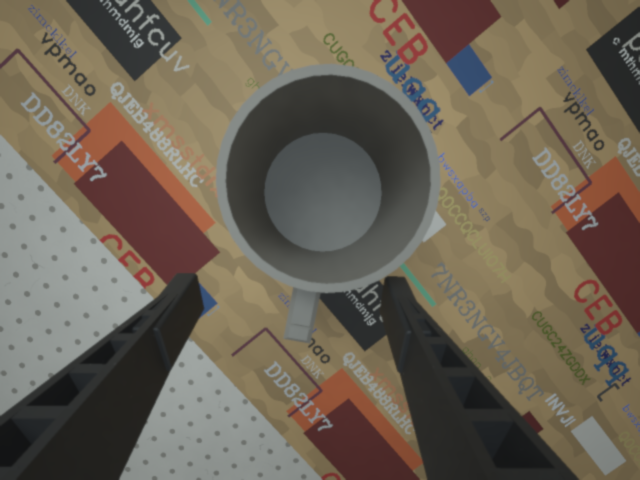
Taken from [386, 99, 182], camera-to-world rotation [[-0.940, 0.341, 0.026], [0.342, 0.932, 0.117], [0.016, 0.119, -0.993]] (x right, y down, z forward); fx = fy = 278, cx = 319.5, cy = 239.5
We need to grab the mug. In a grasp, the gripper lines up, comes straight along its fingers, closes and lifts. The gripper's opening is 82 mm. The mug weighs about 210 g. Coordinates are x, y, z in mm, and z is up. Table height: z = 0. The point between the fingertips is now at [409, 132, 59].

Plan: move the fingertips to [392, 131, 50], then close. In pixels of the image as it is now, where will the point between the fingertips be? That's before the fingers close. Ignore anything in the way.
[326, 274]

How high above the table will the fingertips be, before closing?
50 mm

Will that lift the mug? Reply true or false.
true

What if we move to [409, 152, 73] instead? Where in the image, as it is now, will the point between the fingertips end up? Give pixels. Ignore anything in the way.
[305, 346]

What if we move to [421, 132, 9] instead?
[280, 275]
